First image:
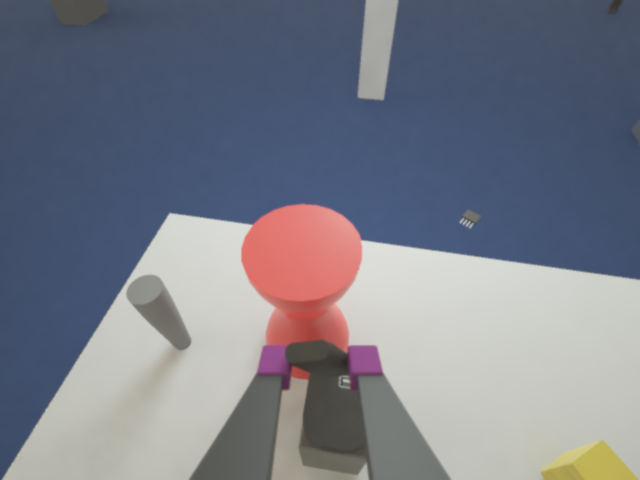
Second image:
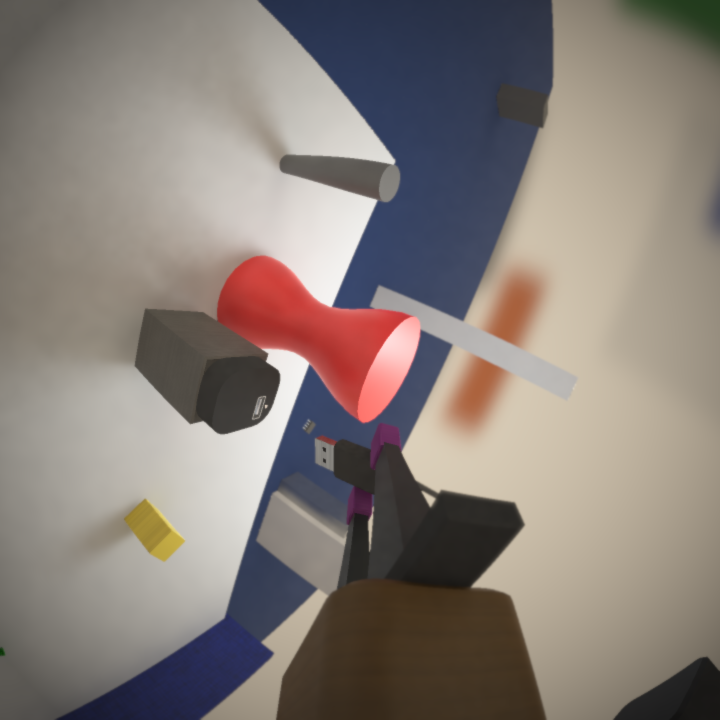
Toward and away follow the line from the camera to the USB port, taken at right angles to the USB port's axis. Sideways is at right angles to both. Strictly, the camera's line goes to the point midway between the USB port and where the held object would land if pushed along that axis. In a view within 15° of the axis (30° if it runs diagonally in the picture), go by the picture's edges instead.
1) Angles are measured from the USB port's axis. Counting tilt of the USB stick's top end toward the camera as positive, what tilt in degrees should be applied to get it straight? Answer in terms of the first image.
-15°
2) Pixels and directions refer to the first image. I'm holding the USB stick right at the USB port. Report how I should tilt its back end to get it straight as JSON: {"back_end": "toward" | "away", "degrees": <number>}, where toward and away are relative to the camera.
{"back_end": "away", "degrees": 15}
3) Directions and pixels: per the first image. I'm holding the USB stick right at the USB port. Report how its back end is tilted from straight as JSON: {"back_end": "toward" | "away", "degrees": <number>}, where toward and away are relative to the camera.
{"back_end": "toward", "degrees": 15}
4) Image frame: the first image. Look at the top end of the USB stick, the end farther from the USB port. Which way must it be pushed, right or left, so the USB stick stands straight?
Right
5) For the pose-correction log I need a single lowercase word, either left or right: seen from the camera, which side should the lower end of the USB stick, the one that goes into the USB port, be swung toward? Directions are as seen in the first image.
left
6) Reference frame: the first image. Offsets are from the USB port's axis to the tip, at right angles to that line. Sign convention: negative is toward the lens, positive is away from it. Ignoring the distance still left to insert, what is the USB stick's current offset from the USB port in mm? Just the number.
-10.6
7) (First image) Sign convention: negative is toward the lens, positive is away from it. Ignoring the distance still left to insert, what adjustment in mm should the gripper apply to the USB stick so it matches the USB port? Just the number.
10.6
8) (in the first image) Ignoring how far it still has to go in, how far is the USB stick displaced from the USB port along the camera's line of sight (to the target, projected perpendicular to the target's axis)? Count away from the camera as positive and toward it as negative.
-10.6 mm
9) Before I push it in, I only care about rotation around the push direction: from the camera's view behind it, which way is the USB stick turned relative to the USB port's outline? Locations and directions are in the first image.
Counterclockwise
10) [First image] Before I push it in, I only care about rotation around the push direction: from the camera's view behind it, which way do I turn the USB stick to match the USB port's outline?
Clockwise
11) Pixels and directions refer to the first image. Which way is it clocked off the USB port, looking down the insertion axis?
Counterclockwise
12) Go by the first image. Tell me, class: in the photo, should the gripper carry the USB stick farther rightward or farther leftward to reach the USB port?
It should carry it farther rightward.
